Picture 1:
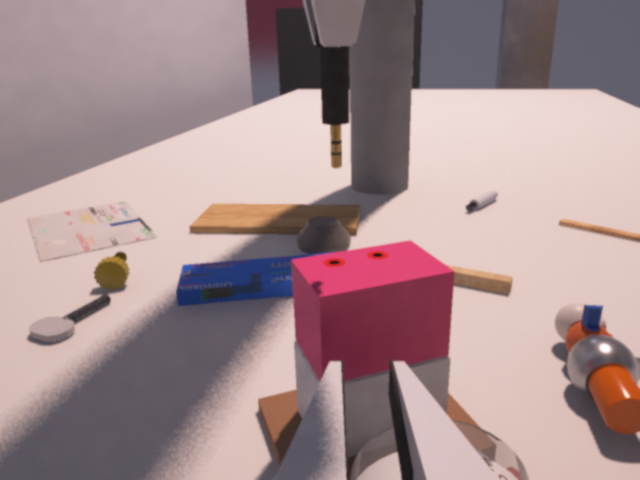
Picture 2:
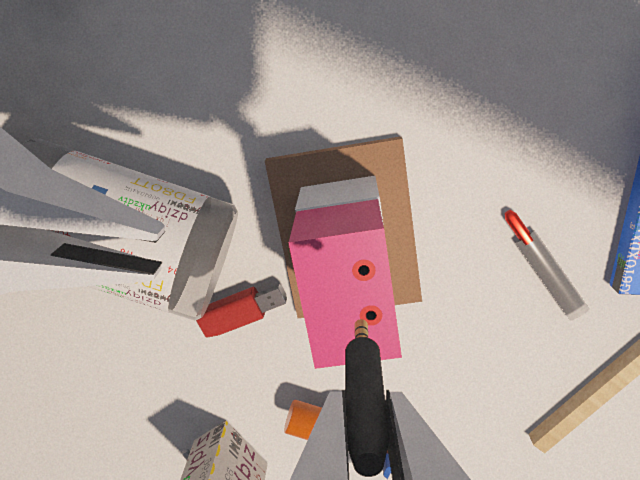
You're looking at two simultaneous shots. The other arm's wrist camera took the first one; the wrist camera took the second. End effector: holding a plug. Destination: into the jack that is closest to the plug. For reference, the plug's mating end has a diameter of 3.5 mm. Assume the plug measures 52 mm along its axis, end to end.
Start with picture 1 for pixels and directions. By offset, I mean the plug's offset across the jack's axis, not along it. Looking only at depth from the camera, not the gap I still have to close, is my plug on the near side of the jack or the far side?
It's on the near side.

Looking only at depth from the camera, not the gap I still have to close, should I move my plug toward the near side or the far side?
Toward the far side.

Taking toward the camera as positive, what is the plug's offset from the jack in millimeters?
1.5 mm

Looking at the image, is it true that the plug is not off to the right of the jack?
No

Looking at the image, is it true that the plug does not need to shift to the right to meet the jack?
Yes

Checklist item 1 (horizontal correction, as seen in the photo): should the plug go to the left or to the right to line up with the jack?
Left
